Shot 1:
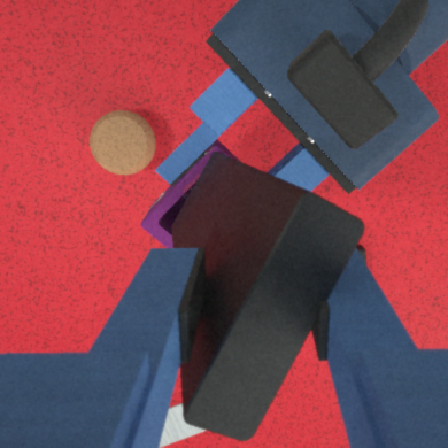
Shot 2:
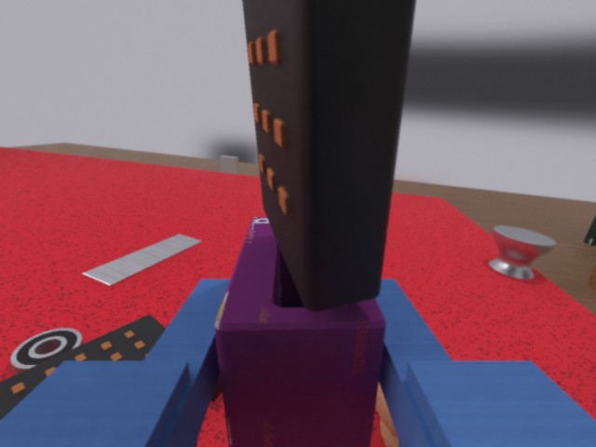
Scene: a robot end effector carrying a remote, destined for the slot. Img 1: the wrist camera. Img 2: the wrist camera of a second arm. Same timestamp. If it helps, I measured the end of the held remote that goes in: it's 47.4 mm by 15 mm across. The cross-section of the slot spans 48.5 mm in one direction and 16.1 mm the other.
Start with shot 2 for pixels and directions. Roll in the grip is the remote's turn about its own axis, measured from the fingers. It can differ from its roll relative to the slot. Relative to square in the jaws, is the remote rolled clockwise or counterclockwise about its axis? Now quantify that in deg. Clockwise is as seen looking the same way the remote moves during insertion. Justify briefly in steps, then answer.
Across its tip, its midline runs from x=280, y=245 to x=334, y=236
Square in the fingers, that would run from x=287, y=252 to x=326, y=230
So it's rolled about 30° clockwise
Answer: clockwise, 30°
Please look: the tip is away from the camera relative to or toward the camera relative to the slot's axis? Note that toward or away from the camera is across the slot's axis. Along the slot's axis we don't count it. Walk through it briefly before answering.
Shot 2: tip at x=307, y=240, slot at x=305, y=253
Shot 1: tip at x=204, y=195, slot at x=197, y=200
Let g be the gap along the axis, d the offset away from shot 2's camera, and s the offset to the right in shot 2
s ≈ 0.5 mm
In shot 2 it looks 3.1 mm out along the axis: 0.9 g + 0.44 d = 3.1
In shot 1 it looks -3.2 mm out along the axis: 0.26 g + 0.77 d - 0.58 s = -3.2
Solving: g = 6.3 mm, d = -5.9 mm
Answer: toward
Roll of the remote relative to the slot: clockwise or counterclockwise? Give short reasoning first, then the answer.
Across its tip, its midline runs from x=280, y=245 to x=334, y=236
Matched to the slot, that would run from x=279, y=242 to x=336, y=239
So it's rolled about 14° counterclockwise
Answer: counterclockwise
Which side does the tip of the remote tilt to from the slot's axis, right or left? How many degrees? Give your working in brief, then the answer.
Tip at x=307, y=240
30 mm back along its center line: x=304, y=113
If it were straight, that would be at x=309, y=111
The difference has a component of 4.8 px left
At about 4.84 px/mm, that's 4.8 / 4.84 = 1.0 mm
Its tail end leans asin(1.0 / 30) = 2° that way, so its tip points right
Answer: right, 2°
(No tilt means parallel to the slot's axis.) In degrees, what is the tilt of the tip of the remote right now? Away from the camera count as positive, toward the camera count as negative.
+8°
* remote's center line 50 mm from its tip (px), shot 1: x=217, y=217
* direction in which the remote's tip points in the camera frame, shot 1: [-0.25, -0.11, 0.96]
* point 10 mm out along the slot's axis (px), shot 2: x=306, y=218
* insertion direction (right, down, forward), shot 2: [0.00, 0.94, 0.35]
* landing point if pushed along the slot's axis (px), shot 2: x=307, y=263
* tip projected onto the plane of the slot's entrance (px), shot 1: x=205, y=192
